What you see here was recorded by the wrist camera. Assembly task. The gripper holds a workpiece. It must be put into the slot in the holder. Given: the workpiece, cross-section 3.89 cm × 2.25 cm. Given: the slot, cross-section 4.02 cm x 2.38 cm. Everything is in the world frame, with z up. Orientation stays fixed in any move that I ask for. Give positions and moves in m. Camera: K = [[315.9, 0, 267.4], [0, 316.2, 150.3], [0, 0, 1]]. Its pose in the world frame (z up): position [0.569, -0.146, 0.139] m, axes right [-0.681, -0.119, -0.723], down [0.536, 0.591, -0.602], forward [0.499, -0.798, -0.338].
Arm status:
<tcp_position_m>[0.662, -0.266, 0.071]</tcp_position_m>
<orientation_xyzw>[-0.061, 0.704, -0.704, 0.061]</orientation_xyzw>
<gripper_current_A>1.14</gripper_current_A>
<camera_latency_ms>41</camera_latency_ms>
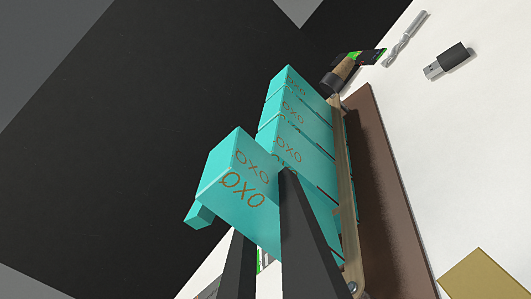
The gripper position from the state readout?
[0.662, -0.266, 0.071]
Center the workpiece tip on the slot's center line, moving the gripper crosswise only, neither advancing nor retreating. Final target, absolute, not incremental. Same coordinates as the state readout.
[0.663, -0.267, 0.071]
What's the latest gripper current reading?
1.14 A
